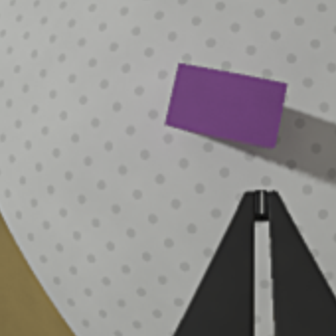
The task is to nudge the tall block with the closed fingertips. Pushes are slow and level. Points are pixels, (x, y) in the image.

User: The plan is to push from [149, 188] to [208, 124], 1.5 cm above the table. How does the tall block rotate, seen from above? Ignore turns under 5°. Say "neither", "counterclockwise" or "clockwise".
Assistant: clockwise
